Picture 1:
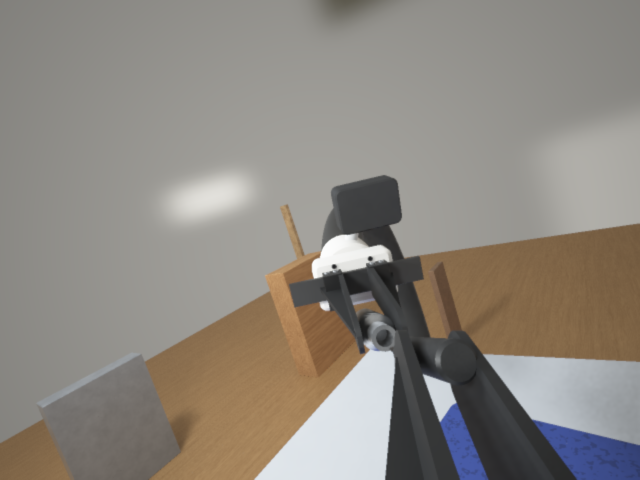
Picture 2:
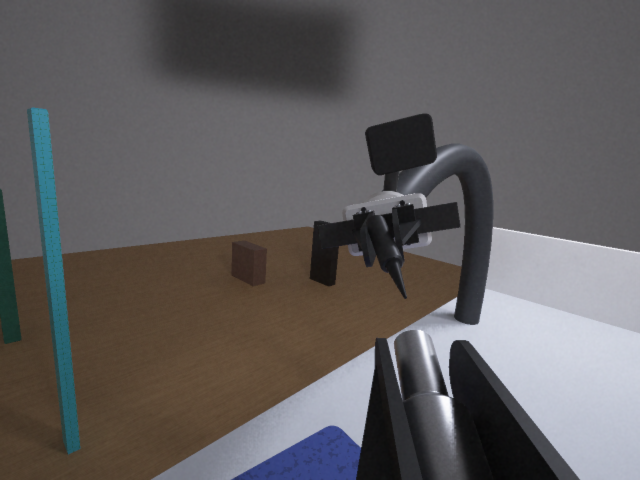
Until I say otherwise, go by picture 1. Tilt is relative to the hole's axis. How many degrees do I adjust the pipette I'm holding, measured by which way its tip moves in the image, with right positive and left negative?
6.6°
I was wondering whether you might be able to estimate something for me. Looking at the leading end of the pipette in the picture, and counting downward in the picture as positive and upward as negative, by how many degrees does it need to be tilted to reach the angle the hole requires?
-5.7°
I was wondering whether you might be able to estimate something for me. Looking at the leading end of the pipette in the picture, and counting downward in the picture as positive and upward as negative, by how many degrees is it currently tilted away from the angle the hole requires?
+5.7°
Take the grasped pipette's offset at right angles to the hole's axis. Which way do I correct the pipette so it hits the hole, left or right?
right
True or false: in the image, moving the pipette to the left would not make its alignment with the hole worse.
False
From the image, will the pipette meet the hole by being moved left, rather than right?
No
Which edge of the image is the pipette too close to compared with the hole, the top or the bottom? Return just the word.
bottom
